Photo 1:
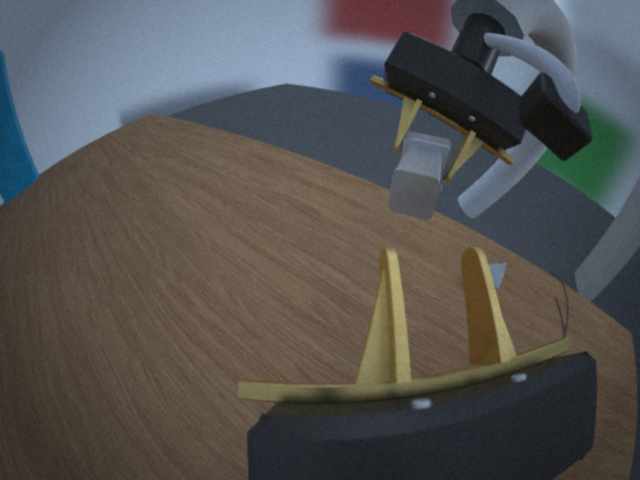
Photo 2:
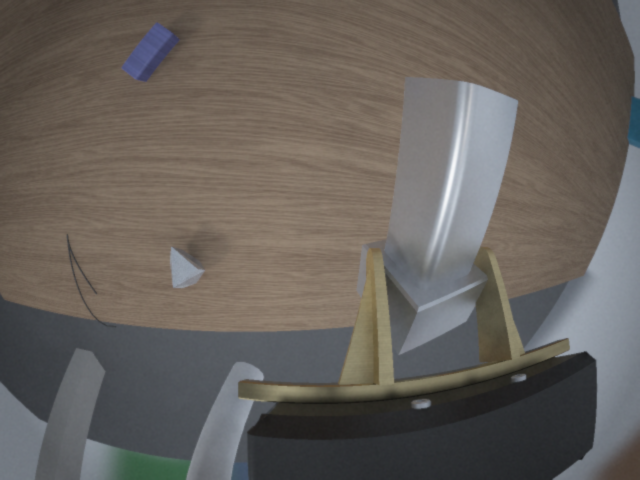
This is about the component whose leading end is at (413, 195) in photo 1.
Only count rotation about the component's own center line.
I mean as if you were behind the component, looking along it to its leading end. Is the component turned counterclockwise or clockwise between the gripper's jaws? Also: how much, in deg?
clockwise, 19 degrees
